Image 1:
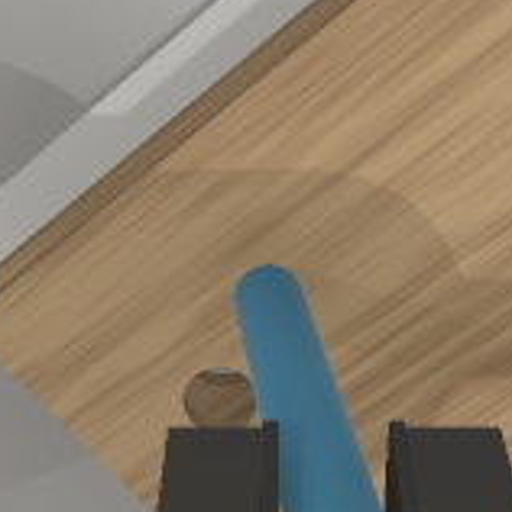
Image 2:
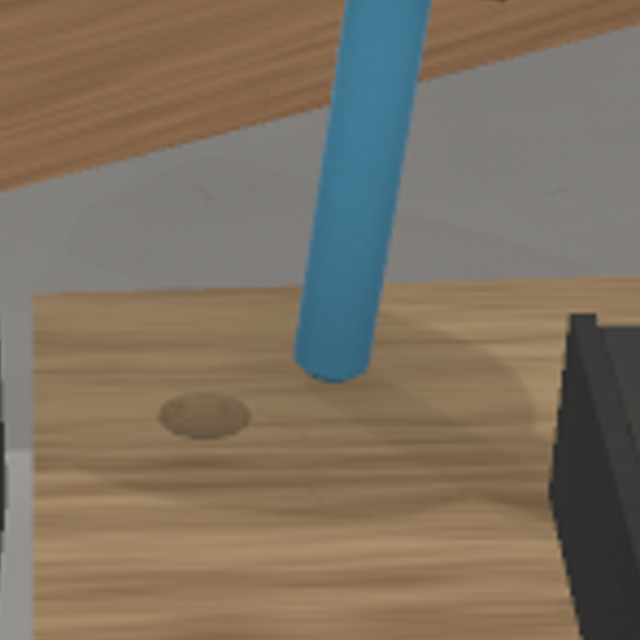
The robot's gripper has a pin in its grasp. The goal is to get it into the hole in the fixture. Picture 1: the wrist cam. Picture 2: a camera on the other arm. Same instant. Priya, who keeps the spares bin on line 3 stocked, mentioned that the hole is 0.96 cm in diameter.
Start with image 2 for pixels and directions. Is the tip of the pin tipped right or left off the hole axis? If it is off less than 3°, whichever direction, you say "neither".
Left
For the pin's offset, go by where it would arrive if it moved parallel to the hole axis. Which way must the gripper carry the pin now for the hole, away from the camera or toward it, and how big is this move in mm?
Toward the camera, 9.2 mm.
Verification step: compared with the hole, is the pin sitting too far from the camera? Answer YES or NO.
YES
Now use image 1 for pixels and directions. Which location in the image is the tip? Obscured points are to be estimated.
[266, 293]
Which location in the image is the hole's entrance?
[220, 400]
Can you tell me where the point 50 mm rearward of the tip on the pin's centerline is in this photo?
[323, 486]
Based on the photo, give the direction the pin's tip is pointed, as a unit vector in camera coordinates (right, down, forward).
[-0.10, -0.48, 0.87]
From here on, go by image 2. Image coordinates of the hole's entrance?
[204, 415]
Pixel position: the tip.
[329, 370]
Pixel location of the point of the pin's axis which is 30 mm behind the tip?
[370, 113]
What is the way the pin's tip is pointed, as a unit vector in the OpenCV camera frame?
[-0.10, 0.83, 0.55]
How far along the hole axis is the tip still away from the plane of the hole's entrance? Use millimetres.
0.4 mm
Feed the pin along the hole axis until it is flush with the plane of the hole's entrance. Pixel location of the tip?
[329, 373]
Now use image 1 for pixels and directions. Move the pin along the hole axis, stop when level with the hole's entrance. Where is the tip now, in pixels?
[266, 292]
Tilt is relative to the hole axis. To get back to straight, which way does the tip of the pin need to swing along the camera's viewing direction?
Toward the camera
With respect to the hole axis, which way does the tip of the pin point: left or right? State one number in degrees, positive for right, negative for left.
-5
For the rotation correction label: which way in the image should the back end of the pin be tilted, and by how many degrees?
Left, 5°
